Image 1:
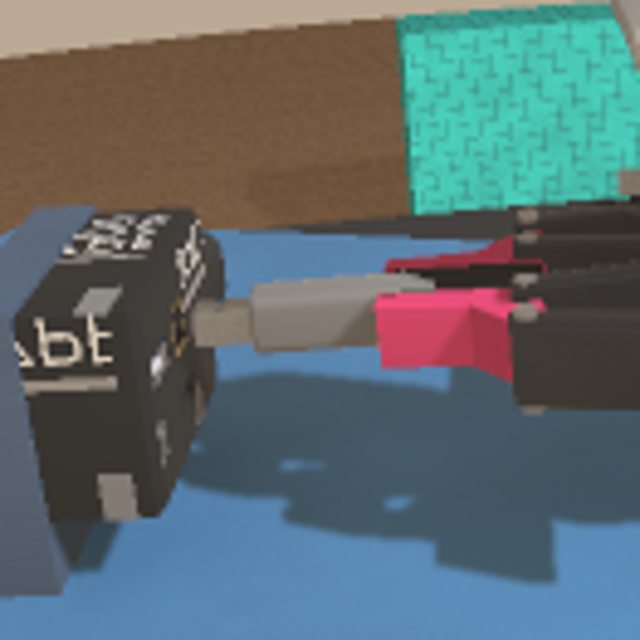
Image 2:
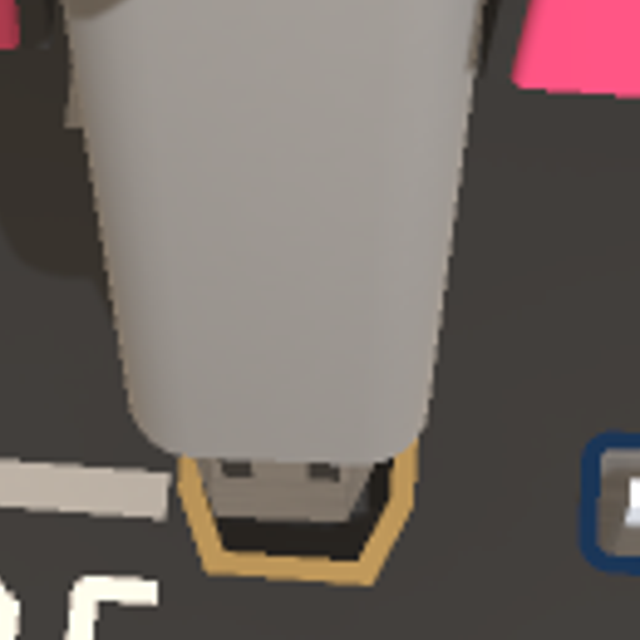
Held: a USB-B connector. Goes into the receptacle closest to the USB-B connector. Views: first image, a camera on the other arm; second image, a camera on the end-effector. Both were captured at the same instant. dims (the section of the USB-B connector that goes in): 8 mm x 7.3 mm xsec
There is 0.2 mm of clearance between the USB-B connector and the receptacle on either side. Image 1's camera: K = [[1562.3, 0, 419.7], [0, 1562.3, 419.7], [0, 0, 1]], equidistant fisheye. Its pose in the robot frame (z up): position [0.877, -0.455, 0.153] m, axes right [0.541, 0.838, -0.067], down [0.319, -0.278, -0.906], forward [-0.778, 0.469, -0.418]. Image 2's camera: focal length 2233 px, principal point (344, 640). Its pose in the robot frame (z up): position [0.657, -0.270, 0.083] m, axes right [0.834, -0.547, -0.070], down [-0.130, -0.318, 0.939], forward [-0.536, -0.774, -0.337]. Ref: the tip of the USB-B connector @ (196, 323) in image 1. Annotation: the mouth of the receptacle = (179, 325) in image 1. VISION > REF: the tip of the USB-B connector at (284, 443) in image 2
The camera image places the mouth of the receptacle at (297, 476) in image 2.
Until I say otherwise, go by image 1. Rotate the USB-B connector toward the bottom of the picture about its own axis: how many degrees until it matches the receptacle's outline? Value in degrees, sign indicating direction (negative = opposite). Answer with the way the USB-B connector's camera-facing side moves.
-1.7
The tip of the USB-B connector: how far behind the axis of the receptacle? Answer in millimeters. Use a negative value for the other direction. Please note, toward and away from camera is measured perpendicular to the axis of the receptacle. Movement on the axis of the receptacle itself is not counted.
0.6
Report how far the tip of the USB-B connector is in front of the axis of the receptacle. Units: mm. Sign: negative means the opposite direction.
-0.6
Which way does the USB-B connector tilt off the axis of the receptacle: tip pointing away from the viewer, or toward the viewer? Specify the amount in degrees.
0.3 deg toward
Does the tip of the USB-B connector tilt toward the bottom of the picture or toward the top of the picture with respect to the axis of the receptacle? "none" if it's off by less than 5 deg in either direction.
none
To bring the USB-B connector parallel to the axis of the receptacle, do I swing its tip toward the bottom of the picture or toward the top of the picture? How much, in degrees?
1.4 deg up
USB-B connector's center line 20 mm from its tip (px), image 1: (294, 315)
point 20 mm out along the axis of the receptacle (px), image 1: (276, 320)
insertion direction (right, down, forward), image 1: [-1.00, 0.04, 0.07]
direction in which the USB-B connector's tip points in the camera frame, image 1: [-1.00, 0.07, 0.06]
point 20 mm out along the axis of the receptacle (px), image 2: (305, 255)
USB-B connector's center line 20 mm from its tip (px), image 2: (282, 214)
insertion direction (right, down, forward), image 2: [-0.04, 0.34, 0.94]
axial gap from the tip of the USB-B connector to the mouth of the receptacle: 3.5 mm
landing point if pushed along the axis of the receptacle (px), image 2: (283, 475)
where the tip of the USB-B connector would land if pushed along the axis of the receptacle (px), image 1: (179, 324)
